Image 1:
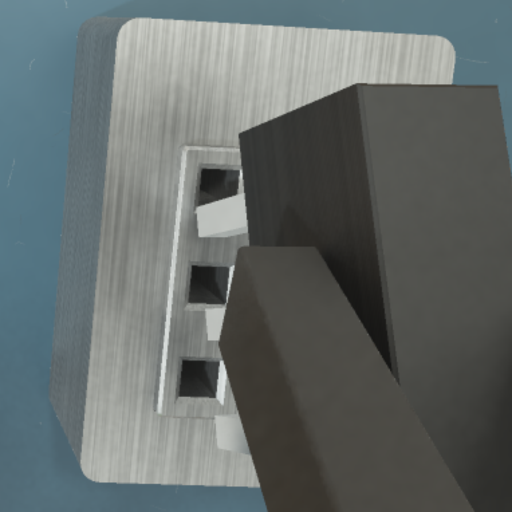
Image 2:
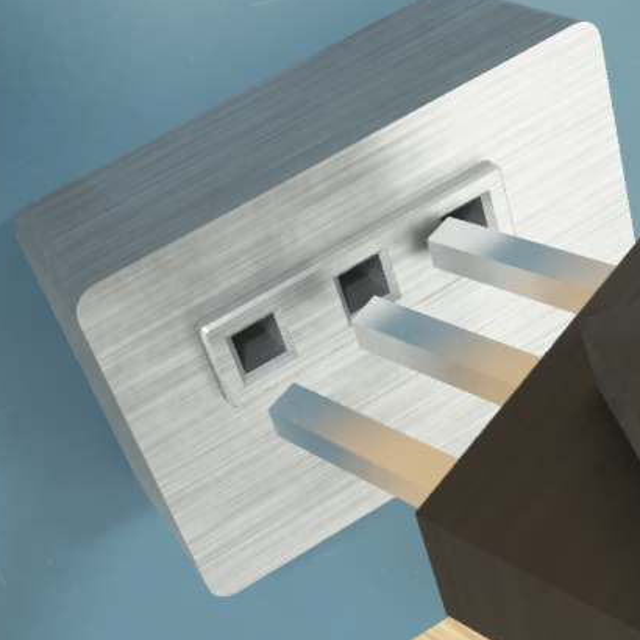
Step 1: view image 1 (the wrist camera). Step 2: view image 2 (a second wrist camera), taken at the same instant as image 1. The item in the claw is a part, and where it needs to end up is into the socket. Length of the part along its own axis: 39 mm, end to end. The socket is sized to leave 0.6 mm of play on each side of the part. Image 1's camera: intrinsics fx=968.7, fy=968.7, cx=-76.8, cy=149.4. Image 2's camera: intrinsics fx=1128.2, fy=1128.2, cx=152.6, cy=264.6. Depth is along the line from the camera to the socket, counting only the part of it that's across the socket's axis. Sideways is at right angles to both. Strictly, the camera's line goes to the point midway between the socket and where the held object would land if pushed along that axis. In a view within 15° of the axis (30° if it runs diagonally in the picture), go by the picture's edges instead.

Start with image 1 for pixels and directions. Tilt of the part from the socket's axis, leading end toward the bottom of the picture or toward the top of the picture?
down
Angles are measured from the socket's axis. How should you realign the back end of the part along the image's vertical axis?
Tilt it down
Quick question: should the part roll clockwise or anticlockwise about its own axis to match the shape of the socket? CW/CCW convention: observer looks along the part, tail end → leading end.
clockwise
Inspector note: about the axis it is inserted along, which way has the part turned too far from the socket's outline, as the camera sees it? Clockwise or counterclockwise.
counterclockwise
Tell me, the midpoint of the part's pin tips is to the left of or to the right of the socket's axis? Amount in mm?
0.4 mm left
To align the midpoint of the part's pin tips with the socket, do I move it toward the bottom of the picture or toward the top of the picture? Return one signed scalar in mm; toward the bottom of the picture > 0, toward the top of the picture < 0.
-3.1
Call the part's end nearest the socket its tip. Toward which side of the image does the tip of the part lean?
Left
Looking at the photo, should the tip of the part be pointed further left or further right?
It should be pointed further right.
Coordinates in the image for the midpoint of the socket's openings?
x=211, y=286
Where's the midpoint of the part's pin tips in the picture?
x=220, y=324
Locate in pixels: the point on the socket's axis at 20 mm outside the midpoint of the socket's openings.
x=279, y=342
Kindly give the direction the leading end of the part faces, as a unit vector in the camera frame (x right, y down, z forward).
[-0.18, 0.19, 0.96]
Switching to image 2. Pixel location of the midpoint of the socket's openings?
x=368, y=287
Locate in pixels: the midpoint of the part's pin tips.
x=366, y=321
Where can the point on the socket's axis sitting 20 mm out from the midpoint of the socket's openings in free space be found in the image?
x=495, y=382
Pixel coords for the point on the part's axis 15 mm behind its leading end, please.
x=509, y=377
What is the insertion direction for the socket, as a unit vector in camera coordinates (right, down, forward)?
[-0.36, -0.37, 0.86]
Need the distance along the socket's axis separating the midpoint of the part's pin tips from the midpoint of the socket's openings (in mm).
4.9
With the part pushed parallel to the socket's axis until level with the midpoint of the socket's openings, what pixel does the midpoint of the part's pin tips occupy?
x=340, y=300
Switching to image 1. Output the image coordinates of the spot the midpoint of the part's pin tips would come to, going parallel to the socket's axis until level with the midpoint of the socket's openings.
x=206, y=311
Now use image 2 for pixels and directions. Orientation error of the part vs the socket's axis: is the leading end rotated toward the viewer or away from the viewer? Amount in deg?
15 deg toward
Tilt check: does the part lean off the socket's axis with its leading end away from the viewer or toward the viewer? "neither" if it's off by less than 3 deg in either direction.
toward
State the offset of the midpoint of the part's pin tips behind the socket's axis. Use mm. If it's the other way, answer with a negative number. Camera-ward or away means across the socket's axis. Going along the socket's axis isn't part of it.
-1.7
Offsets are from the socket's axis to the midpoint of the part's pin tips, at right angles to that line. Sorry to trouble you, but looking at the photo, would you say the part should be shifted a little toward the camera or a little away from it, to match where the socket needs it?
away
